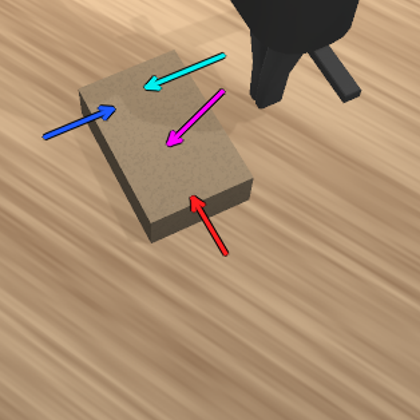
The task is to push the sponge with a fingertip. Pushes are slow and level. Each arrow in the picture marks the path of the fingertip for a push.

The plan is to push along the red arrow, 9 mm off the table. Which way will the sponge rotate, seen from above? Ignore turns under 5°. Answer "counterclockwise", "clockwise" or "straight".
straight
